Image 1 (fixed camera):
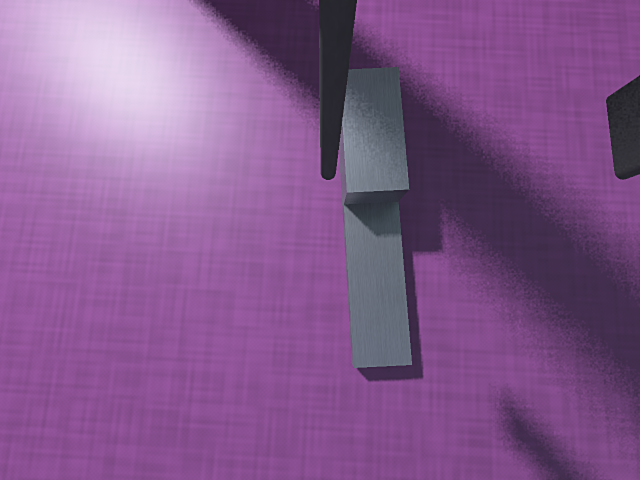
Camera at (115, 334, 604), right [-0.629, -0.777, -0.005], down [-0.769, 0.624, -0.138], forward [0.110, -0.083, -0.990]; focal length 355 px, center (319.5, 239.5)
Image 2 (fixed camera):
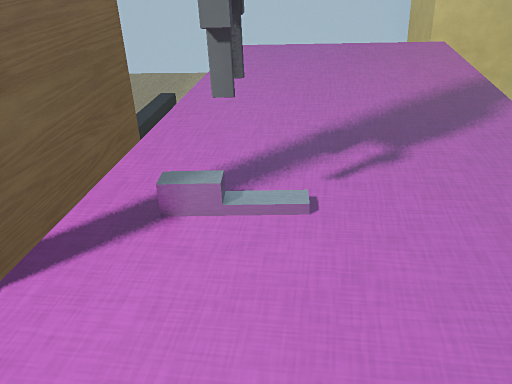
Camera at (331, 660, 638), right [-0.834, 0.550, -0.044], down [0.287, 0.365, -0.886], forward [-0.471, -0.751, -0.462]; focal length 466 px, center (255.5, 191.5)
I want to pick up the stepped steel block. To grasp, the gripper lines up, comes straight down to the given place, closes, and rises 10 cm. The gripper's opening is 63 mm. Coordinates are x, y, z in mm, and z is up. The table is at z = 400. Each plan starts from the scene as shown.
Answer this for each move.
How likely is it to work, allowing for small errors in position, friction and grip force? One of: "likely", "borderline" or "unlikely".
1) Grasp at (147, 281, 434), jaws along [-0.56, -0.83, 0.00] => borderline
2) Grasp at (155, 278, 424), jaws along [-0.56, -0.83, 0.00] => likely
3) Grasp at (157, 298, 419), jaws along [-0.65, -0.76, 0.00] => unlikely
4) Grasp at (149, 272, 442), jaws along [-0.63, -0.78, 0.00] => unlikely
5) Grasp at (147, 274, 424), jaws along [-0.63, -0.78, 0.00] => likely
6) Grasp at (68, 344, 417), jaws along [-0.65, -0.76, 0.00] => unlikely
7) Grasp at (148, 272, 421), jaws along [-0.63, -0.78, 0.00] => likely
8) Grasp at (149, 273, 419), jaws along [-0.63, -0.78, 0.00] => likely
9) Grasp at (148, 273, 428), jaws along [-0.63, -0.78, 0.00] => likely
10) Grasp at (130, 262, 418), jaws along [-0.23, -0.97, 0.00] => unlikely
